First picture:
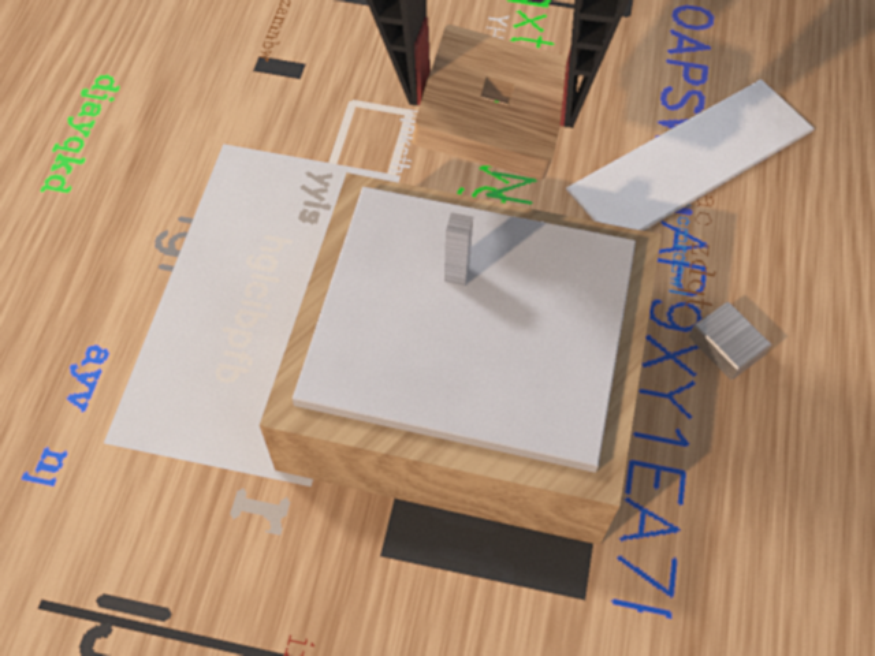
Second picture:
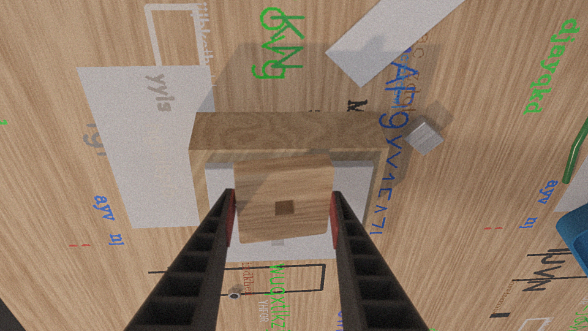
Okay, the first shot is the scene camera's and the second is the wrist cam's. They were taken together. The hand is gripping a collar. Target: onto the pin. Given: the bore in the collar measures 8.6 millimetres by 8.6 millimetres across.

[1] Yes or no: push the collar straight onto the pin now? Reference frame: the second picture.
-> No. Swing the collar's tail end 7 degrees to the left, pivoting on its leading end. Shift the collar 3 mm to the left and 38 mm further from the camera. Then push it straight on.
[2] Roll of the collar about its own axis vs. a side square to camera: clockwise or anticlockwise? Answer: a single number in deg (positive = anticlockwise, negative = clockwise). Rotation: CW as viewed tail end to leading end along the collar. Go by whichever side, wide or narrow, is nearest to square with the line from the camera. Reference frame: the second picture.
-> -11
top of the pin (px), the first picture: (459, 223)
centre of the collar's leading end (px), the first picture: (491, 111)
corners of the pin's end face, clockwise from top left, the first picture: (450, 212), (473, 216), (468, 235), (445, 230)
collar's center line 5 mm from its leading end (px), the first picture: (494, 100)
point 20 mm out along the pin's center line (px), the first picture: (462, 180)
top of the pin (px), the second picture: (277, 241)
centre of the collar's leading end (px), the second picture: (281, 192)
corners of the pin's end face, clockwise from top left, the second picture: (271, 237), (284, 237), (284, 245), (271, 246)
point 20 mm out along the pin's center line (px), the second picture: (279, 274)
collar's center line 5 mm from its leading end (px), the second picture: (283, 200)
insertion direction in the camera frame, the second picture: [-0.07, -0.64, 0.77]
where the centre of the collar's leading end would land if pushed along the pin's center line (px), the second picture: (280, 185)
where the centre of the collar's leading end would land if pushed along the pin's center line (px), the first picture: (490, 121)
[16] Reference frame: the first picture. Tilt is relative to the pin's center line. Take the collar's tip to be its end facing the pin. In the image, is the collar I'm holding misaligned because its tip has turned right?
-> No
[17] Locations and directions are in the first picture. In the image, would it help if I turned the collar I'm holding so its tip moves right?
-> Yes
